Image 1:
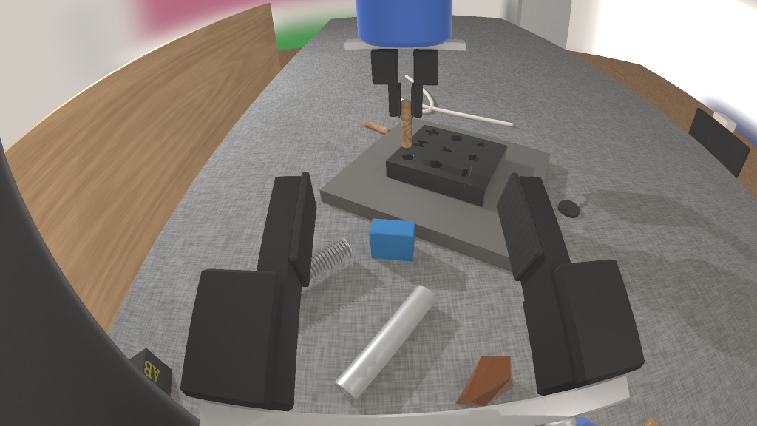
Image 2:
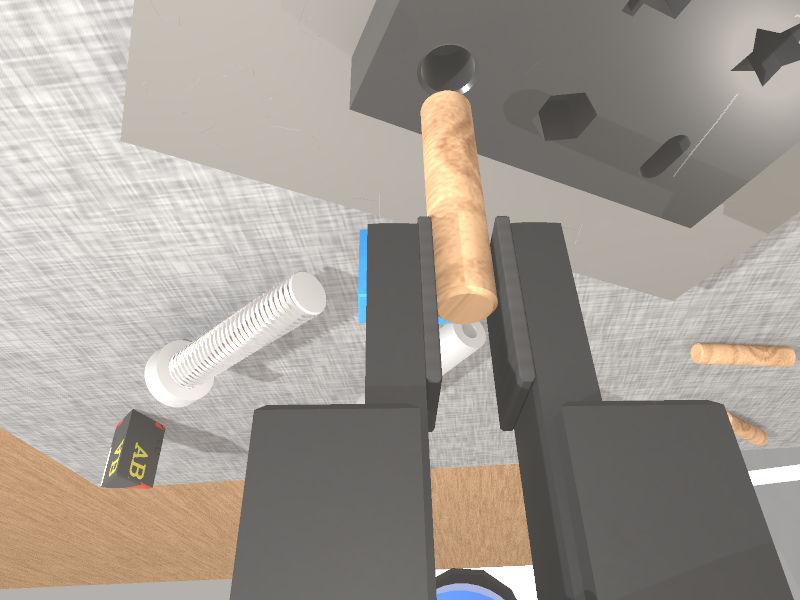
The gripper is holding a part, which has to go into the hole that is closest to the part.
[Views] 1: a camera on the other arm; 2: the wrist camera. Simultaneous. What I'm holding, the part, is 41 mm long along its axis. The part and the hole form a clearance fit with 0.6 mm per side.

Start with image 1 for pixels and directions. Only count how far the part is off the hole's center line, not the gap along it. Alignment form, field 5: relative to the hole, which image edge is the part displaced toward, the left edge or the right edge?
Left edge
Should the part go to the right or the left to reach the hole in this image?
The right
